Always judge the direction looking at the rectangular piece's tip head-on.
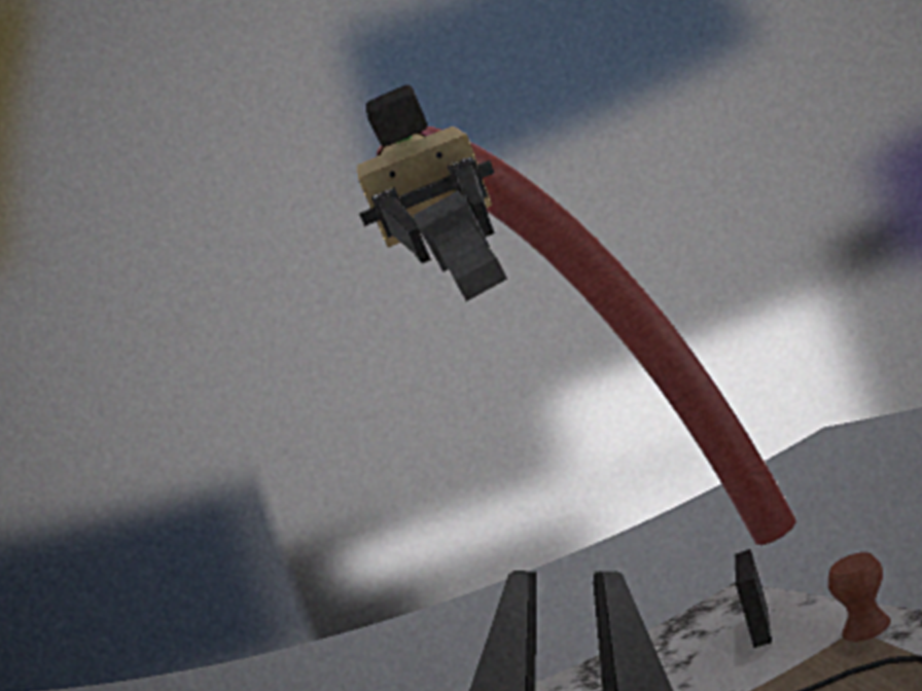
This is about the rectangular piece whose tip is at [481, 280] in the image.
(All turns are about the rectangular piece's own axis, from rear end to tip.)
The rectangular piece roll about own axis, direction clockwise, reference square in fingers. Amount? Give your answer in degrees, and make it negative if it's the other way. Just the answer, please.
-7
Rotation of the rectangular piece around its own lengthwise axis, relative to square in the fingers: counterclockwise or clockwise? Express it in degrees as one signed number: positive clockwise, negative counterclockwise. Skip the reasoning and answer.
-7
